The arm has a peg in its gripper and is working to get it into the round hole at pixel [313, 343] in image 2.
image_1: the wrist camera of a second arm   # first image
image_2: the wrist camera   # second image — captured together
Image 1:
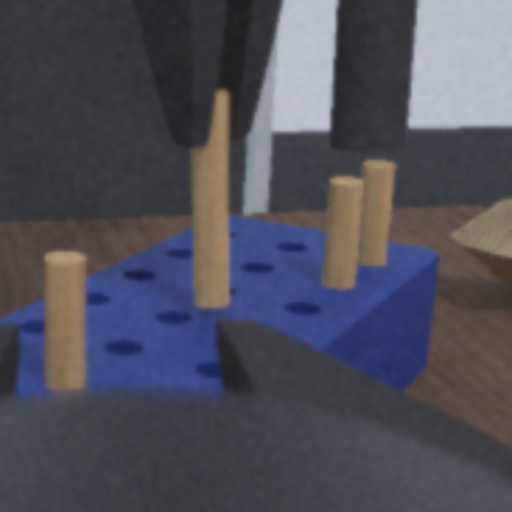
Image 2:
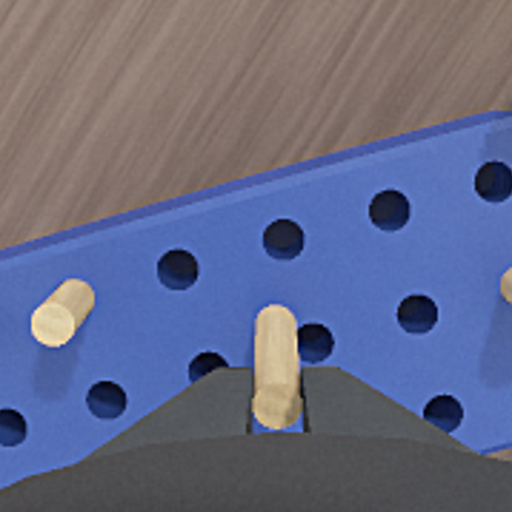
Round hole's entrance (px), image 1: (173, 317)
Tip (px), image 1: (211, 303)
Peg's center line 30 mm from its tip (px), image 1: (209, 147)
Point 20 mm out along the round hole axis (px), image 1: (177, 217)
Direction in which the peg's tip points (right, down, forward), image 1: [0.04, 0.96, 0.29]
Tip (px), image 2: (275, 324)
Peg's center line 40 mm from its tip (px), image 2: (277, 405)
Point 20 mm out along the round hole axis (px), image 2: (319, 370)
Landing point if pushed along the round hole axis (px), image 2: (275, 321)
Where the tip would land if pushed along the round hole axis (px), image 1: (211, 315)
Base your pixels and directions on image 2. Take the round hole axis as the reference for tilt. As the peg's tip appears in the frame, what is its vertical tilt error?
Tip tilted up
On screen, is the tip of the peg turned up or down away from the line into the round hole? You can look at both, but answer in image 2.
up
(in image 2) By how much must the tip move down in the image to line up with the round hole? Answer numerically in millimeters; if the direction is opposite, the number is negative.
3.8
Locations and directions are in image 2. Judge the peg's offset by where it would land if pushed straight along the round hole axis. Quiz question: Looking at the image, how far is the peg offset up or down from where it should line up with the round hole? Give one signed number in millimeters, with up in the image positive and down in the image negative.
+3.8 mm
